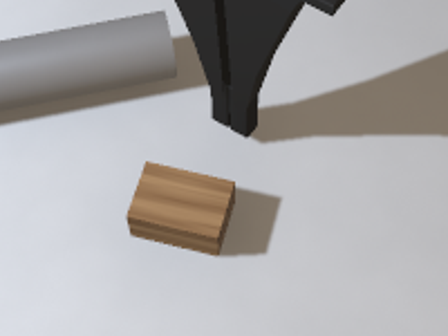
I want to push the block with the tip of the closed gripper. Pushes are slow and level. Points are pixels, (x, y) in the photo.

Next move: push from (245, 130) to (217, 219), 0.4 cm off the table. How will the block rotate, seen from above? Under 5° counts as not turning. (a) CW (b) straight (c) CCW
a
